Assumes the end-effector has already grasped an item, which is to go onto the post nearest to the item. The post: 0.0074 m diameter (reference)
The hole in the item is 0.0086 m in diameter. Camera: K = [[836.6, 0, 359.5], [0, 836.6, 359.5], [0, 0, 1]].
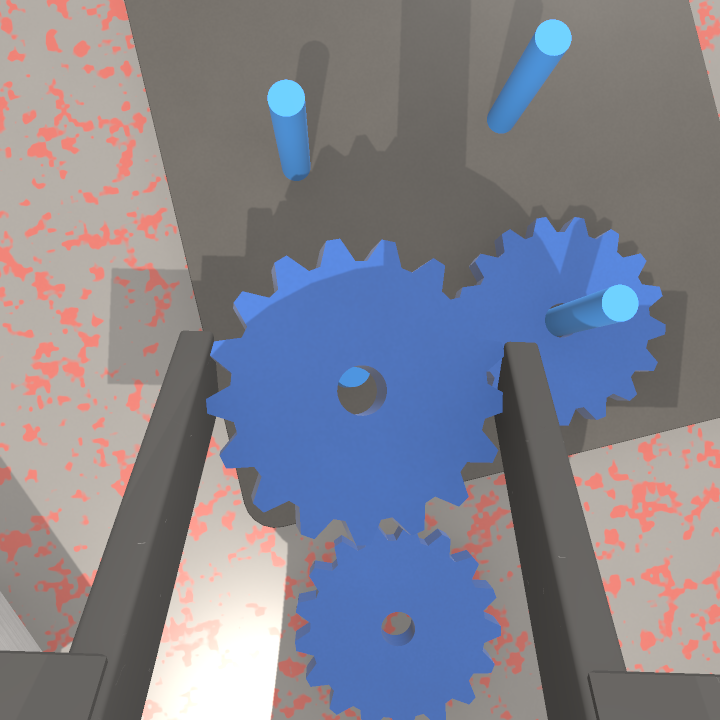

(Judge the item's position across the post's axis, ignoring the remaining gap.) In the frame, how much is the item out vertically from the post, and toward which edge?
4.4 mm, toward the bottom edge

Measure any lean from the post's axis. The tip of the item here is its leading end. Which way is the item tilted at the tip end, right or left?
Left

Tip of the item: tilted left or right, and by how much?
Left by 7°
